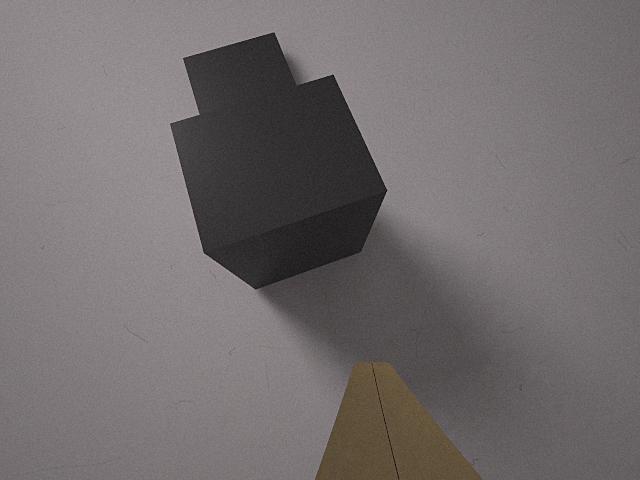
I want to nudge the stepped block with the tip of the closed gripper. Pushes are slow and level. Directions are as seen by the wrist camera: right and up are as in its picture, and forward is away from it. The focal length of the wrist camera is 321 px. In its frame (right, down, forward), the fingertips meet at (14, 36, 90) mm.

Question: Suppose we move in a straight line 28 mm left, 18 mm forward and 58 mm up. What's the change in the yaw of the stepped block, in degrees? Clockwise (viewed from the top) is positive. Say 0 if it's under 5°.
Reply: 0

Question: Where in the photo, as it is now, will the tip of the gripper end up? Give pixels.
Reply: (279, 174)
